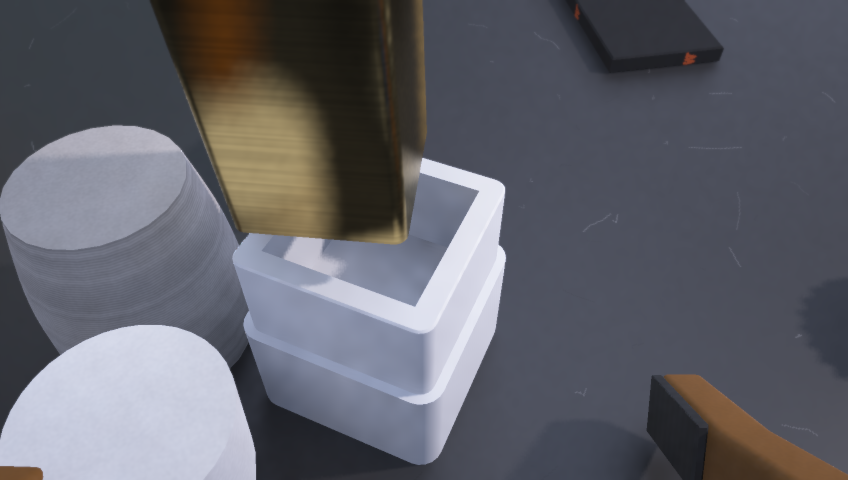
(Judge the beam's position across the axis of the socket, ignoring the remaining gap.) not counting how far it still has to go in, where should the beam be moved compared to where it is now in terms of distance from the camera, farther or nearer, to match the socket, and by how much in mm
nearer, 3.5 mm
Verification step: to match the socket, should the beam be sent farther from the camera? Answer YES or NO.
NO
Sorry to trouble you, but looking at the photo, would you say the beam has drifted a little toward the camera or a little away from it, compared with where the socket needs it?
away
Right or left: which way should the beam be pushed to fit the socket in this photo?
It should be pushed to the right.
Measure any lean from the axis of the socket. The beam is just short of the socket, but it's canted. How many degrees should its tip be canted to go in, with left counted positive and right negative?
+2°
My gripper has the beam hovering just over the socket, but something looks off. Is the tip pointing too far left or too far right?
Too far right.
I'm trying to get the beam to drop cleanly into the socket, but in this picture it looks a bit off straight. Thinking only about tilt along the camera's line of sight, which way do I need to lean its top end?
Away from the camera
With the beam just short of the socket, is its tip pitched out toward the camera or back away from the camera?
Back away from the camera
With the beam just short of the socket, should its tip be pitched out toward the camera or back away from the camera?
Out toward the camera
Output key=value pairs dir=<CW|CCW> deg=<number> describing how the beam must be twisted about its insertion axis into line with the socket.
dir=CW deg=17
